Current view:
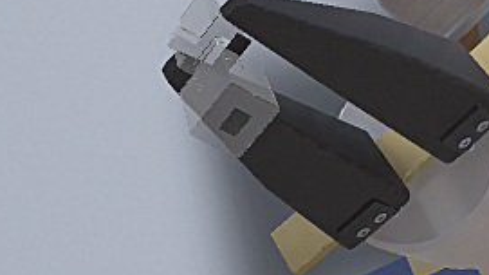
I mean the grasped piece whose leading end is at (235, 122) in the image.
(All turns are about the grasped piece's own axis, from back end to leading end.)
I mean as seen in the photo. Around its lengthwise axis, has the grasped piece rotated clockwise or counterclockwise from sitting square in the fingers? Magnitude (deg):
Counterclockwise, 8°
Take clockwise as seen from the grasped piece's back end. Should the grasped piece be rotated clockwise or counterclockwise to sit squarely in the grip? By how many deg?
Counterclockwise, 8°
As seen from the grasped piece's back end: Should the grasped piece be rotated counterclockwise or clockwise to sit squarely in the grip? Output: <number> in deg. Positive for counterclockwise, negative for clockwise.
+8
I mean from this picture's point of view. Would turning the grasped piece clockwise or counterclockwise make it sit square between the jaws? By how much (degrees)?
Clockwise, 8°
